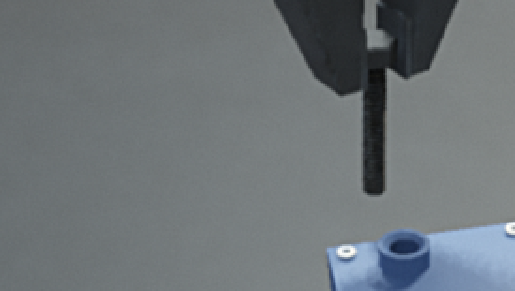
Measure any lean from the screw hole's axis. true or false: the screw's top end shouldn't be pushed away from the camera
false
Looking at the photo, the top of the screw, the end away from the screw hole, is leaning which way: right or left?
right
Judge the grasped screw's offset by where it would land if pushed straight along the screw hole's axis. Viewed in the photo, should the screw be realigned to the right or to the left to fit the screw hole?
Right
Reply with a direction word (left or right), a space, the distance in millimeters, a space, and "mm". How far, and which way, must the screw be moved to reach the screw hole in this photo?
right 8.7 mm
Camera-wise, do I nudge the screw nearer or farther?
nearer
